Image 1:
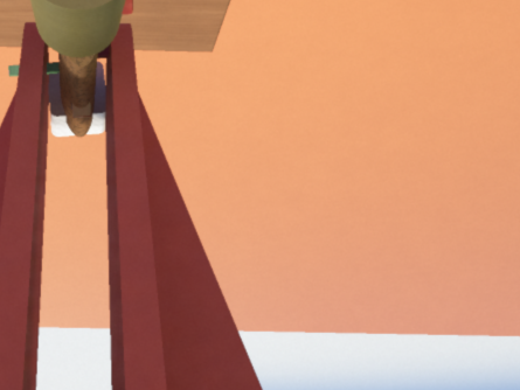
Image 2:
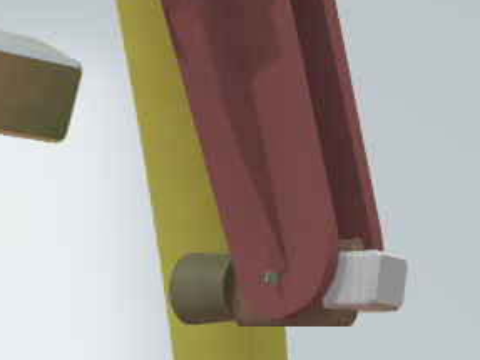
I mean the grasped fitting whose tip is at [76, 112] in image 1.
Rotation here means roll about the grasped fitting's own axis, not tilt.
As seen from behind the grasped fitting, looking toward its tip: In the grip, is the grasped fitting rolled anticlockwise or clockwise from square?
Anticlockwise
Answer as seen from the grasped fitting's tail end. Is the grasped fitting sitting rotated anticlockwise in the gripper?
Yes
